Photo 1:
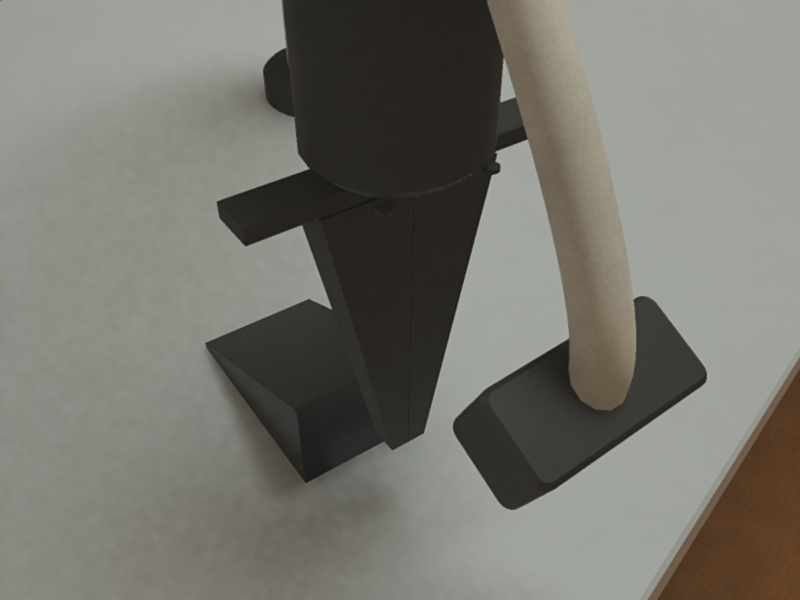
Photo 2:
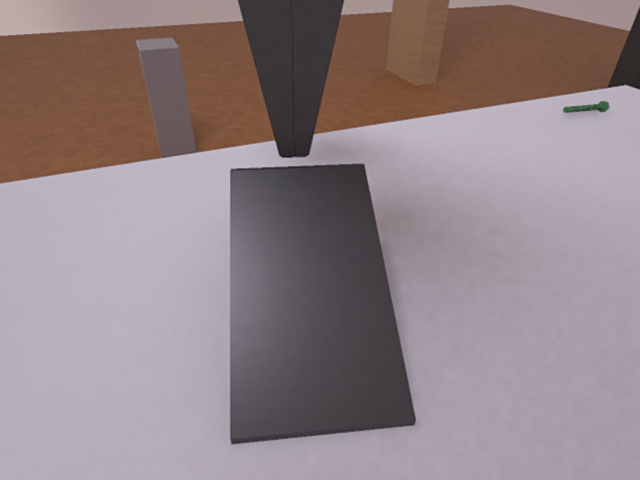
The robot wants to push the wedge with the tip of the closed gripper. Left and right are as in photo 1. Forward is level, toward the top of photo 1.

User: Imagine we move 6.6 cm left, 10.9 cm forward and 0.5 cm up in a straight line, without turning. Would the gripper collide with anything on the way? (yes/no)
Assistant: yes
